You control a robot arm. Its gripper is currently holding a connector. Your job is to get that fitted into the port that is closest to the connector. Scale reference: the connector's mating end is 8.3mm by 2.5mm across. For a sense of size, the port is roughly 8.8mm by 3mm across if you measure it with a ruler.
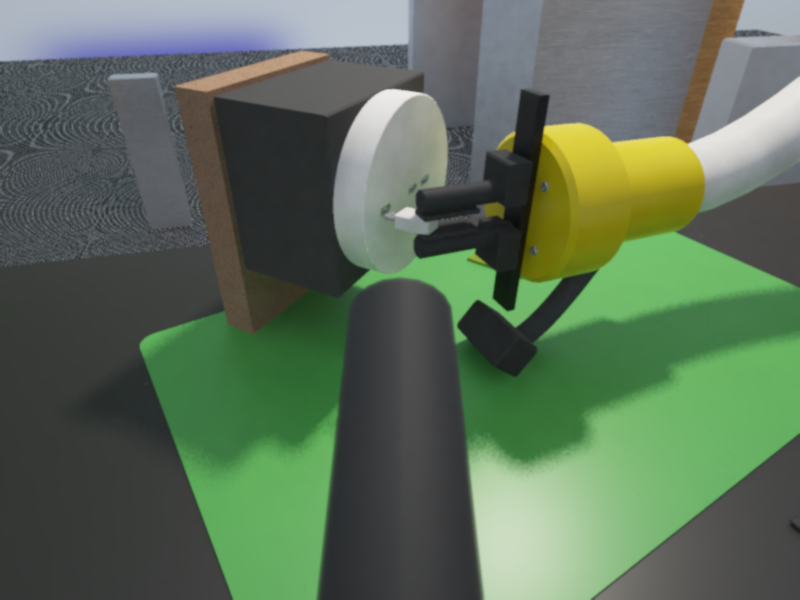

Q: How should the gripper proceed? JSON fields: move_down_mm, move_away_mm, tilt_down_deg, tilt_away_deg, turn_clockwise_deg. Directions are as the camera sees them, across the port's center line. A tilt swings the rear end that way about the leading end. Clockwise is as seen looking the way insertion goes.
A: {"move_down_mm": -2.3, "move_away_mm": 4.5, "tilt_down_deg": 1, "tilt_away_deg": 2, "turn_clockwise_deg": -3}
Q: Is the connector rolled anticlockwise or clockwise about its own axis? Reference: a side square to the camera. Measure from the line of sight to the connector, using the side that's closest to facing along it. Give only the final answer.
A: Anticlockwise
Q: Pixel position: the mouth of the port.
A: [385, 209]
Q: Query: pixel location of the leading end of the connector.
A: [388, 215]
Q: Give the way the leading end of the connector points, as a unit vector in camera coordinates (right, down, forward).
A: [-0.87, -0.26, 0.43]
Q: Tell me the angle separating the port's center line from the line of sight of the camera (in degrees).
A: 62.9
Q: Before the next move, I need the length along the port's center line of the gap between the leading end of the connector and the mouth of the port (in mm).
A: 4.4
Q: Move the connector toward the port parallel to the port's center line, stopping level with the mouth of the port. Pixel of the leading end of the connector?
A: [380, 213]
